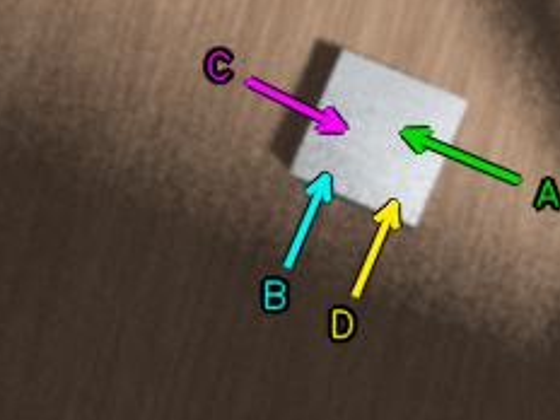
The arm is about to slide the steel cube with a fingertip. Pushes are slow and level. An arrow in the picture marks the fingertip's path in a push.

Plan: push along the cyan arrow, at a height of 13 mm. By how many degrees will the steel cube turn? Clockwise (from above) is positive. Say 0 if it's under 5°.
9
